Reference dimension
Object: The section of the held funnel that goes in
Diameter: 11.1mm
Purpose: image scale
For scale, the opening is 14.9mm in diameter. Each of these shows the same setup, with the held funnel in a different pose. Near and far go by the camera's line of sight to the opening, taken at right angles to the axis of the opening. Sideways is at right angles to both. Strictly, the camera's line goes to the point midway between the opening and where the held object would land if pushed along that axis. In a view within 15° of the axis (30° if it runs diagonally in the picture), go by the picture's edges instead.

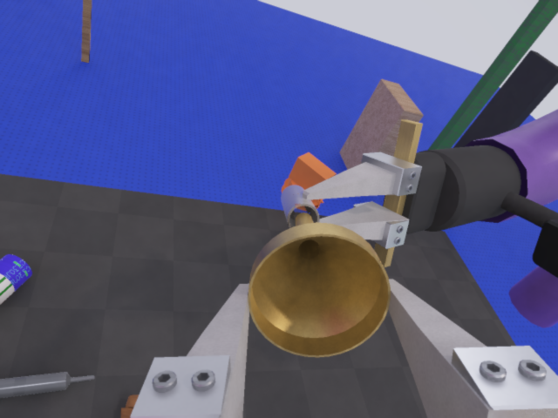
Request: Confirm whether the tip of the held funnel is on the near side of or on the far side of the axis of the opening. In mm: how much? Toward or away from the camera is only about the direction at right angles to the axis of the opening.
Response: far side, 0.3 mm
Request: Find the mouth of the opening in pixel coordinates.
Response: (303, 219)
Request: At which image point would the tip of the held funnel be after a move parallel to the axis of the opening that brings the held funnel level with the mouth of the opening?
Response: (303, 220)
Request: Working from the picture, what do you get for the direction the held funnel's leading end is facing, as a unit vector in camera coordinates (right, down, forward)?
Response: [0.00, -0.34, 0.94]

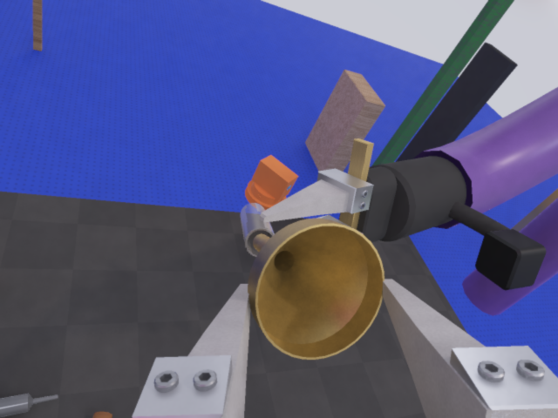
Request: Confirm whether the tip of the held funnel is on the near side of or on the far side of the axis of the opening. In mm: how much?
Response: near side, 3.3 mm
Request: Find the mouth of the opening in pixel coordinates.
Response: (260, 243)
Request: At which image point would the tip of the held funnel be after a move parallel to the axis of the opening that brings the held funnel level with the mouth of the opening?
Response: (259, 237)
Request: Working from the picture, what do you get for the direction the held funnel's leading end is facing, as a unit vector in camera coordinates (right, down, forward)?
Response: [-0.32, -0.16, 0.93]

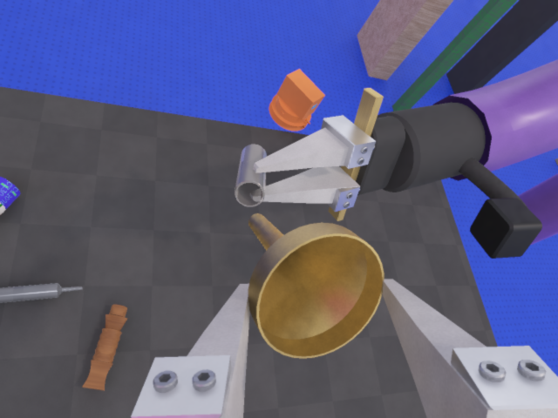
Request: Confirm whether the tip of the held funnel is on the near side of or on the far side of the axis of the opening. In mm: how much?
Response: far side, 1.2 mm
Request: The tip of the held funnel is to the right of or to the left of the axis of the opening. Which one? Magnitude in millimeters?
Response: right, 5.1 mm
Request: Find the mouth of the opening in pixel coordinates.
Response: (249, 194)
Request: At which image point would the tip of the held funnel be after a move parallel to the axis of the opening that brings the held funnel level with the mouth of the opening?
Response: (258, 197)
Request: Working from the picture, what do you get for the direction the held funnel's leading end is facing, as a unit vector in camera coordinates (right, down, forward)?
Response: [-0.35, -0.33, 0.88]

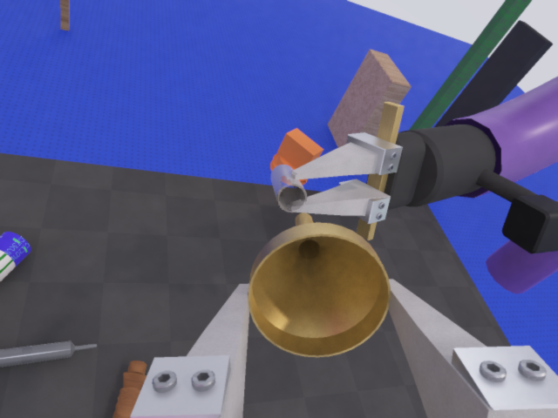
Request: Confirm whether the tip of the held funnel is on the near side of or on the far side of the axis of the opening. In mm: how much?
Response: far side, 7.3 mm
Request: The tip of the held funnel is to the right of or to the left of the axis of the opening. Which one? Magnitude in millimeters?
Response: right, 1.1 mm
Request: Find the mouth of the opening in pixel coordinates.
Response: (292, 198)
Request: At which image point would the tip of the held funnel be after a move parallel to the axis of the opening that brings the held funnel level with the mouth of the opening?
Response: (298, 208)
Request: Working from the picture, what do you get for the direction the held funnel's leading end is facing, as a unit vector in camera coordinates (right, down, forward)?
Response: [0.00, -0.34, 0.94]

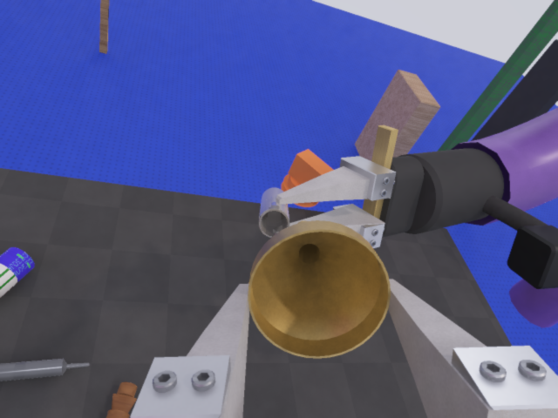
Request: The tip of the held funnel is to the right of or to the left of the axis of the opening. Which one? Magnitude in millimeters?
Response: right, 15.6 mm
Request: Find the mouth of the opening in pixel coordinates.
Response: (274, 223)
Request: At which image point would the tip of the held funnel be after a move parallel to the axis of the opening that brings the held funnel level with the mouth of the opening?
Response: (302, 223)
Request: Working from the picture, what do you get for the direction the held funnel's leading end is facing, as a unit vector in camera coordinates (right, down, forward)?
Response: [0.00, -0.27, 0.96]

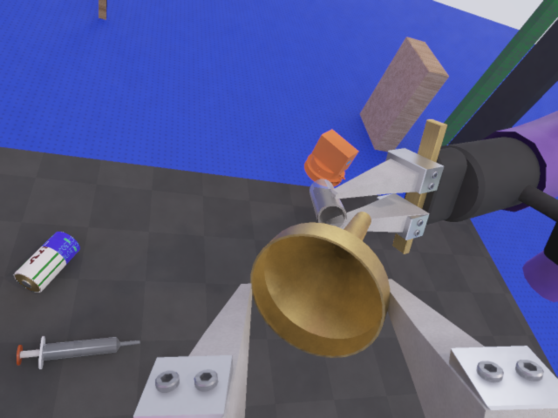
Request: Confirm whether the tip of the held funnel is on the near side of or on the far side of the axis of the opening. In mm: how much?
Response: near side, 3.7 mm
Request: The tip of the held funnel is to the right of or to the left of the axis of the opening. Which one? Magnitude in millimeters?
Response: right, 14.4 mm
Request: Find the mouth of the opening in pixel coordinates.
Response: (332, 218)
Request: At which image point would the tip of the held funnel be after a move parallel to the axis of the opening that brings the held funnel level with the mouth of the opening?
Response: (352, 202)
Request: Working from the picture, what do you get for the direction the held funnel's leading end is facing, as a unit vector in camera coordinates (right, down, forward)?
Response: [0.42, -0.34, 0.84]

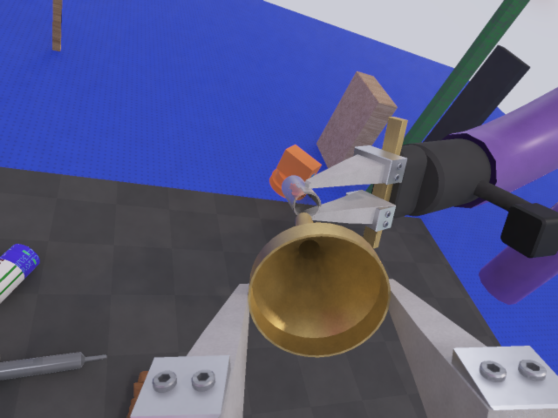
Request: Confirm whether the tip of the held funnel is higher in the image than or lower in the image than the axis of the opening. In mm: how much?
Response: lower, 0.1 mm
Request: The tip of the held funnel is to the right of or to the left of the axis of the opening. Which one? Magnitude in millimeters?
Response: left, 7.4 mm
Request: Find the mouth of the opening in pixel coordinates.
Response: (307, 205)
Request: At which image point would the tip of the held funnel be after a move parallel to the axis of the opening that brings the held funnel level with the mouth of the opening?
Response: (294, 206)
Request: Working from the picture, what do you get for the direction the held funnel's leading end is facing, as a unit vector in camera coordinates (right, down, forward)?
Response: [0.00, -0.34, 0.94]
